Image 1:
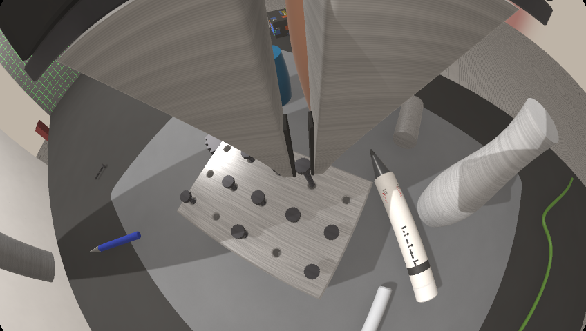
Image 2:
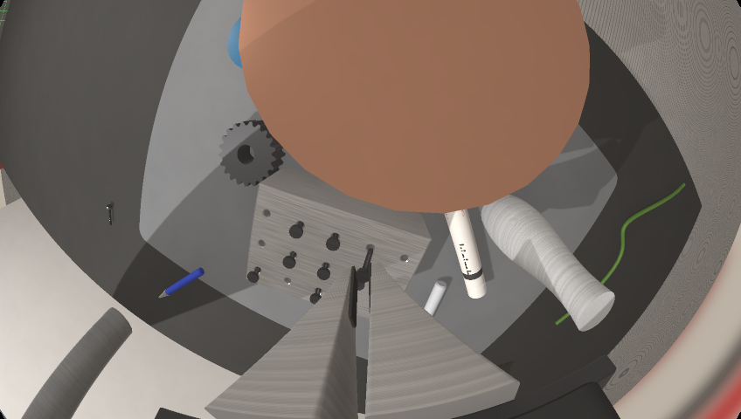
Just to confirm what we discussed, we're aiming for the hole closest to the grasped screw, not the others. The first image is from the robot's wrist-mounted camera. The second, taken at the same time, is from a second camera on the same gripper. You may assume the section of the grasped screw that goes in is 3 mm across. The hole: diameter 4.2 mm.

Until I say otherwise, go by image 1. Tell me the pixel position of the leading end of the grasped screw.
[312, 184]
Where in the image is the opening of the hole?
[312, 185]
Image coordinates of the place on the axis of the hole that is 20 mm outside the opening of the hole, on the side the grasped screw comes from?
[309, 168]
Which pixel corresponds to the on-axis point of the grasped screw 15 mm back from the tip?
[306, 173]
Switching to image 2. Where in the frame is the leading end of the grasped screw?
[370, 250]
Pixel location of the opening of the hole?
[370, 248]
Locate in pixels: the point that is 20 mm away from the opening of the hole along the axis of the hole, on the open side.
[369, 268]
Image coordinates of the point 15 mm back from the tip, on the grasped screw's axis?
[366, 266]
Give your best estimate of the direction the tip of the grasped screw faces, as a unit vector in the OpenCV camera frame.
[0.16, -0.38, 0.91]
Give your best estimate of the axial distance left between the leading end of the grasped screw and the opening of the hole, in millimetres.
1.6
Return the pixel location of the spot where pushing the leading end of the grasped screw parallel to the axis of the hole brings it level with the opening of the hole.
[371, 248]
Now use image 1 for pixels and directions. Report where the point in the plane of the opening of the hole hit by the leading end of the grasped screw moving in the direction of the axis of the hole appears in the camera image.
[312, 185]
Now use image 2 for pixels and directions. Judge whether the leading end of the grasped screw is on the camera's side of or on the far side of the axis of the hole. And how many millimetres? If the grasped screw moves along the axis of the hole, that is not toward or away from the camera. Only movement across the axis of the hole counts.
0.2 mm to the far side
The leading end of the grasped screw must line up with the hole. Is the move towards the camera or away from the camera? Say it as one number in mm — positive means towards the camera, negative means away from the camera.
+0.2
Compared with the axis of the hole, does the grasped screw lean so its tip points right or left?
Right
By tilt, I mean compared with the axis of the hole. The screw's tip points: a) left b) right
b
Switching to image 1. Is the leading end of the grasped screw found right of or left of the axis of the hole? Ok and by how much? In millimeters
0.2 mm right
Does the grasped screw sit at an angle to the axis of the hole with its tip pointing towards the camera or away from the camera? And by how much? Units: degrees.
0°
